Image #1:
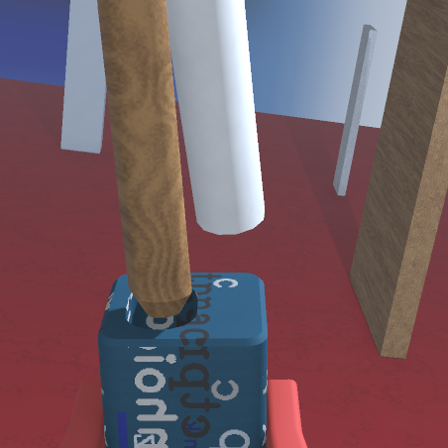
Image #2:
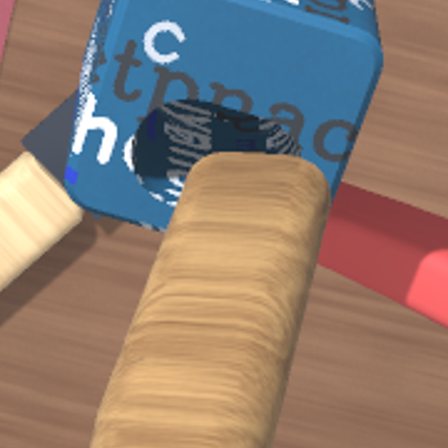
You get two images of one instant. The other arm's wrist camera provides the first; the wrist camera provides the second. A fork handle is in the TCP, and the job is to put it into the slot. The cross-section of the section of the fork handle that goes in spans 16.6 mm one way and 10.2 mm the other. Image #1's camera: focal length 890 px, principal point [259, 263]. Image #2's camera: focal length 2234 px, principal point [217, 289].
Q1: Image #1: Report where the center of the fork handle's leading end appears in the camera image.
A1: [161, 309]
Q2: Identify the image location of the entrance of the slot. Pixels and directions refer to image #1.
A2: [162, 305]
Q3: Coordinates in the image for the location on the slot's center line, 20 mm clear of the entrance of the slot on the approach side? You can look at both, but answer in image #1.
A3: [158, 207]
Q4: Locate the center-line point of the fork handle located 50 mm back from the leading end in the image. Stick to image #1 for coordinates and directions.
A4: [133, 30]
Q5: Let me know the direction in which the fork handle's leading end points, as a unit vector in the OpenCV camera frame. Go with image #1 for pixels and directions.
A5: [0.06, 0.96, 0.28]
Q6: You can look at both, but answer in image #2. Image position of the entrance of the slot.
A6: [216, 161]
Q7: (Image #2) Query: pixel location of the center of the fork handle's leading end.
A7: [262, 179]
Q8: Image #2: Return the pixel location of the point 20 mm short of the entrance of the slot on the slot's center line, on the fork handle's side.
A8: [215, 238]
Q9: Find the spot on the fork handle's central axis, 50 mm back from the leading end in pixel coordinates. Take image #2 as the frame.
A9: [191, 409]
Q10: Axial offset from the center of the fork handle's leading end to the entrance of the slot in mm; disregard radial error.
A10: 1.9 mm
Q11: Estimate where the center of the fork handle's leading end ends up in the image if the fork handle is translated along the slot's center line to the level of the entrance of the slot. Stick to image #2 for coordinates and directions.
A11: [262, 172]
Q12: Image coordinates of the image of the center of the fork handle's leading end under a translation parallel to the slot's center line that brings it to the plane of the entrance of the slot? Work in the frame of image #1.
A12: [161, 318]
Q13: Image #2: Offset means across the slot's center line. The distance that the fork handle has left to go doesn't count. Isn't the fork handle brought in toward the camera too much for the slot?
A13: No
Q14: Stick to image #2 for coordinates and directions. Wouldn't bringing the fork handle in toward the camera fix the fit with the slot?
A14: Yes
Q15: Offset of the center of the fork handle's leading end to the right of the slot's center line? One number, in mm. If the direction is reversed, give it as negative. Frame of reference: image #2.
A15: 5.2
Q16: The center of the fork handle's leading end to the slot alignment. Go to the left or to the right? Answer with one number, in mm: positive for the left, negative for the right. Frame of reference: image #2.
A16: 5.2
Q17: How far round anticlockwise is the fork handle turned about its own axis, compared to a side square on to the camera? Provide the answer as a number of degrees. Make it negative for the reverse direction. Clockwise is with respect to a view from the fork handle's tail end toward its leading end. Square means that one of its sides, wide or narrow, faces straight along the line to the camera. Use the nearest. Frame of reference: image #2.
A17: 15
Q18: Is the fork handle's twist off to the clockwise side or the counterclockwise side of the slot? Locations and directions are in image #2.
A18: counterclockwise
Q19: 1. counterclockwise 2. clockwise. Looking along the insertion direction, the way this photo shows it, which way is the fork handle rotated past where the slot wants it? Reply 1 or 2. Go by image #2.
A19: 1
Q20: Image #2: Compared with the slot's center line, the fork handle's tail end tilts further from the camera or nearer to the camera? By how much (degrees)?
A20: Further, 1°
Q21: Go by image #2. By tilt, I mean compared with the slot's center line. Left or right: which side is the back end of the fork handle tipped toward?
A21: Left
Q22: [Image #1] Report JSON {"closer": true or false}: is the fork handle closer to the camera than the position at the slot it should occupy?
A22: {"closer": true}
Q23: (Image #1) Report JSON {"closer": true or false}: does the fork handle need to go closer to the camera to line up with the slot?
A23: {"closer": false}
